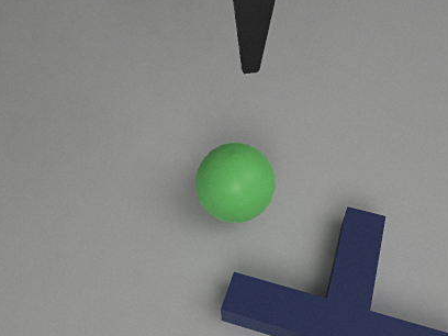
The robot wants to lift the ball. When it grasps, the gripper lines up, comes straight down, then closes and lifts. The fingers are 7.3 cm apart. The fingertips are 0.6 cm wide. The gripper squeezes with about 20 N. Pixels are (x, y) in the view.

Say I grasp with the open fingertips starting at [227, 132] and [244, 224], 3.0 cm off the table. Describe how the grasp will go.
It's held firmly, and lifts cleanly.
